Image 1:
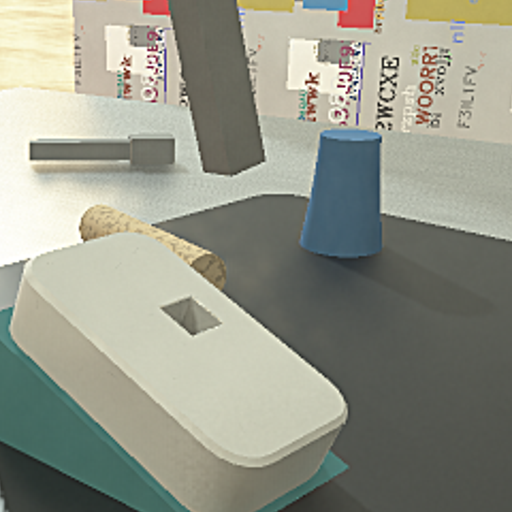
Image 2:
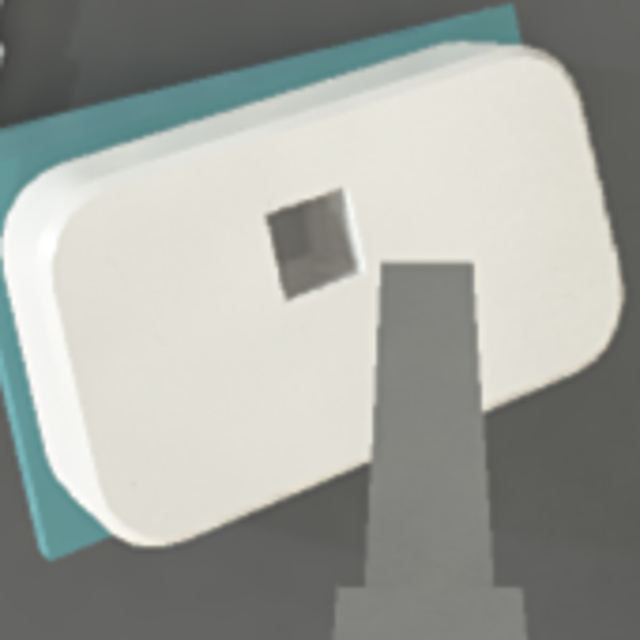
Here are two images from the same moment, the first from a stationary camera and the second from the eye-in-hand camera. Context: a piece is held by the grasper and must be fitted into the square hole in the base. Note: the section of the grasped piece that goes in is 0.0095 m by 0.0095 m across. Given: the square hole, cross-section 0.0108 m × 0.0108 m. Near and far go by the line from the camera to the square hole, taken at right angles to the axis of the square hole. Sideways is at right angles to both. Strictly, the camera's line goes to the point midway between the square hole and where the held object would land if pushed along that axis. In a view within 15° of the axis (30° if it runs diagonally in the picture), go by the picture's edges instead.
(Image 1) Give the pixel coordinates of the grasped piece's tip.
(234, 167)
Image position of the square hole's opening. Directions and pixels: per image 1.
(191, 315)
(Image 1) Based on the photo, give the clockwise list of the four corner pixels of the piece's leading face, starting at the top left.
(203, 172), (237, 157), (266, 161), (230, 177)
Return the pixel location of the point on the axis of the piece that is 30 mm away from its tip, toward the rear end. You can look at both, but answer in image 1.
(205, 20)
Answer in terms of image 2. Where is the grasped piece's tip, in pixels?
(427, 303)
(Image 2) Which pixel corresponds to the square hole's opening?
(315, 243)
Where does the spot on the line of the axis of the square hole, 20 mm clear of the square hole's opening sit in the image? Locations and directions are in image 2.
(386, 267)
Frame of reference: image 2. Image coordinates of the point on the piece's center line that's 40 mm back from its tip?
(429, 551)
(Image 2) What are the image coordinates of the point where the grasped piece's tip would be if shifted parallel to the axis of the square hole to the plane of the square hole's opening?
(289, 252)
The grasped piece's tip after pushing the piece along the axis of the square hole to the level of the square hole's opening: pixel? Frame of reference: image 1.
(181, 305)
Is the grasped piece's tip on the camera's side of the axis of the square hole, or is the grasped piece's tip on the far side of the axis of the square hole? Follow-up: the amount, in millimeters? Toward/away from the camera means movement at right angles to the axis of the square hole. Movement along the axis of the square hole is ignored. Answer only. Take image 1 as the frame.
far side, 2.0 mm
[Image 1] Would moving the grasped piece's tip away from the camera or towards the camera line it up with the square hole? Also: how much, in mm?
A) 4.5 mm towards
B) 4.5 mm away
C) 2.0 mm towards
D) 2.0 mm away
C
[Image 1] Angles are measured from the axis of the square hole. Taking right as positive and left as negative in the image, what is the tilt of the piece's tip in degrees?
32°
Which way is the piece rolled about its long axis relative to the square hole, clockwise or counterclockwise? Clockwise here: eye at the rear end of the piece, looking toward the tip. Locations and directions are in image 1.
clockwise
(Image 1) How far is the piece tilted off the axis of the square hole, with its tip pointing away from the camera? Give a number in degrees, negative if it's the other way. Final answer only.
-7
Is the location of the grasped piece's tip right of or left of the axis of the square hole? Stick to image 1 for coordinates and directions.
left
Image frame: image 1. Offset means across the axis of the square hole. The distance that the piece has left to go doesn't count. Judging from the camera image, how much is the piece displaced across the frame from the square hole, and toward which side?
3.0 mm toward the left
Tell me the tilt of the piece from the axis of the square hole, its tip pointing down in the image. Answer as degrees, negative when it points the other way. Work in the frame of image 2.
-27
